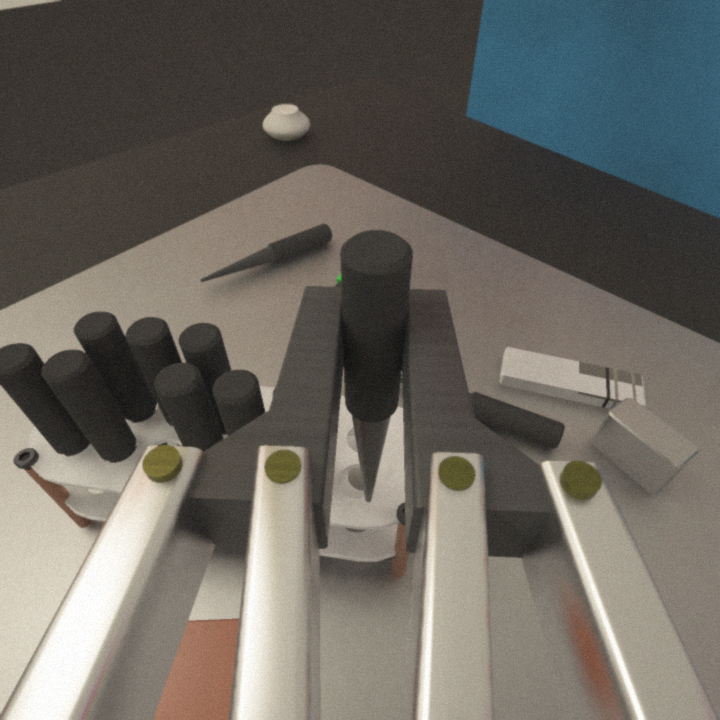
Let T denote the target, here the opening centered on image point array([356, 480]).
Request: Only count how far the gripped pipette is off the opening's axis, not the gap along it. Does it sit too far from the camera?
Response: No.
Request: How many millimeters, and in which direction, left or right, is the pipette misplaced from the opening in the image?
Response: 3.4 mm, right
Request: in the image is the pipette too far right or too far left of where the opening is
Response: too far right
